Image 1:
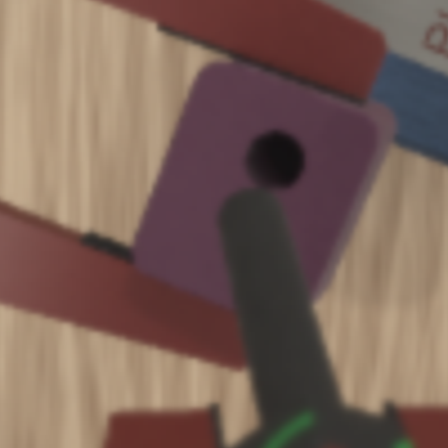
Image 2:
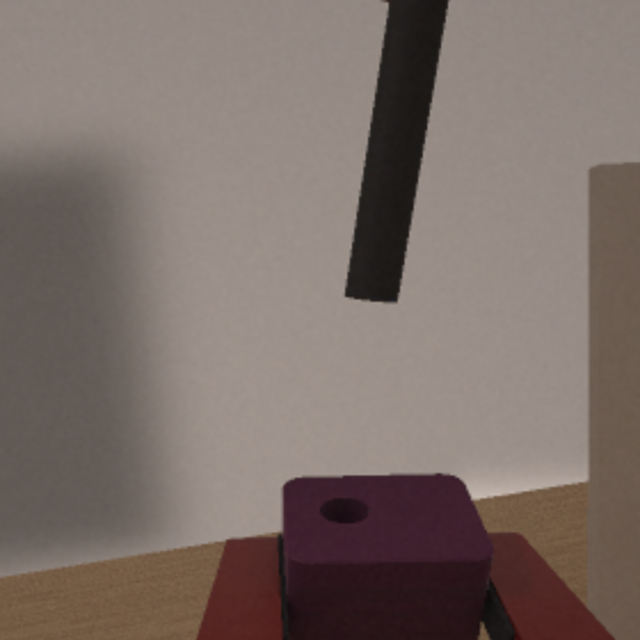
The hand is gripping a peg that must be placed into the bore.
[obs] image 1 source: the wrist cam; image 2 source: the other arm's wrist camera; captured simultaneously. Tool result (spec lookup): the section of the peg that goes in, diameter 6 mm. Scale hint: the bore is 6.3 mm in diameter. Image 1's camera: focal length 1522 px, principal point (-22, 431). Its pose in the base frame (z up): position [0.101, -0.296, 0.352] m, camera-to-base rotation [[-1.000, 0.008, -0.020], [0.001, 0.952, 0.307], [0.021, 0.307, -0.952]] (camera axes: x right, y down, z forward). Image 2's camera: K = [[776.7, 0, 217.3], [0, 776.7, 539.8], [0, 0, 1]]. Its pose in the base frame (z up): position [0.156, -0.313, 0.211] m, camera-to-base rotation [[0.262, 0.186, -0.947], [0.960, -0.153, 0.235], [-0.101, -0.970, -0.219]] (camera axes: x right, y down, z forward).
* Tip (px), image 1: (250, 218)
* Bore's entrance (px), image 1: (274, 161)
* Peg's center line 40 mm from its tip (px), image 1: (308, 442)
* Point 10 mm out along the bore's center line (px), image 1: (258, 169)
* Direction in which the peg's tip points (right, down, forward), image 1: [0.06, -0.50, 0.87]
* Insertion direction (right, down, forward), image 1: [0.34, -0.24, 0.91]
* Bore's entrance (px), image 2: (344, 510)
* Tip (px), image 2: (370, 299)
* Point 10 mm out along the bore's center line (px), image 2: (348, 439)
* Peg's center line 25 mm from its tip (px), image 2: (410, 51)
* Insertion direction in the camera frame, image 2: [0.05, 0.83, 0.55]
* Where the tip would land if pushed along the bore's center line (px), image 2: (359, 497)
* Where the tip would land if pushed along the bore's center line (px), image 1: (293, 191)

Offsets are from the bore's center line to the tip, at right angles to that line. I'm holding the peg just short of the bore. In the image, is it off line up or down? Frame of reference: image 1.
down

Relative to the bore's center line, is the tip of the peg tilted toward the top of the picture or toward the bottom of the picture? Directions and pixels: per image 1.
Up

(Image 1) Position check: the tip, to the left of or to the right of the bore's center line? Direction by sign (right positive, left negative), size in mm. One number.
2.1

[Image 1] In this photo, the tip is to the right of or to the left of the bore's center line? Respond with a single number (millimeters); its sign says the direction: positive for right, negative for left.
2.1

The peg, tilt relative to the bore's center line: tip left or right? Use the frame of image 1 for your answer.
Left

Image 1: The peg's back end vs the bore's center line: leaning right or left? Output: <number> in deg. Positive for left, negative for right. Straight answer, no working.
-15.7

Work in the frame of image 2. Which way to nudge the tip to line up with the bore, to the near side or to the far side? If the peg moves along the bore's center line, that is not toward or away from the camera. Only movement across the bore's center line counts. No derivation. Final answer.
Near side

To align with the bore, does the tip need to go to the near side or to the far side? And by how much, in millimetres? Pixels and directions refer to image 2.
Near side, 3.3 mm
